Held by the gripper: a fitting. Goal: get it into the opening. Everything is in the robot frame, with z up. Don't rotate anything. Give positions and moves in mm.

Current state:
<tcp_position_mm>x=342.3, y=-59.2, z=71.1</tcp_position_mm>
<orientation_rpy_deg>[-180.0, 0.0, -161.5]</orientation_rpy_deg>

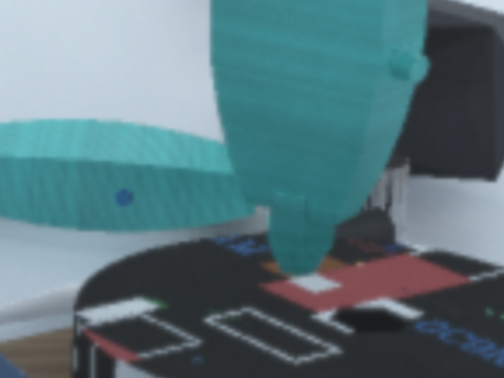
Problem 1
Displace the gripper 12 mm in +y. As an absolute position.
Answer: x=342.3, y=-47.2, z=71.1
